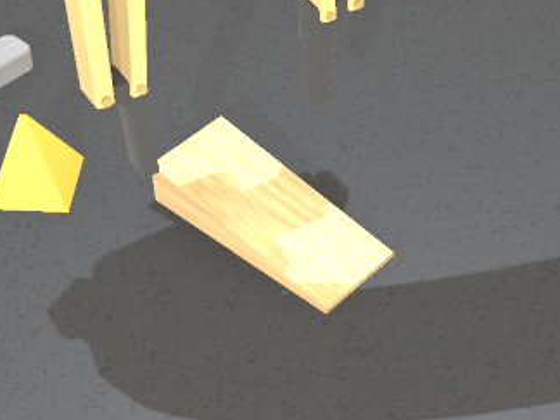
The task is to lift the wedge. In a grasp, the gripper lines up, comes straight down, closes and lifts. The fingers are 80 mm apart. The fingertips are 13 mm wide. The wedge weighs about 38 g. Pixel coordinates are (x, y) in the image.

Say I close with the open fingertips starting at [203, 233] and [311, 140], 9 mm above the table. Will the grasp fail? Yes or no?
No
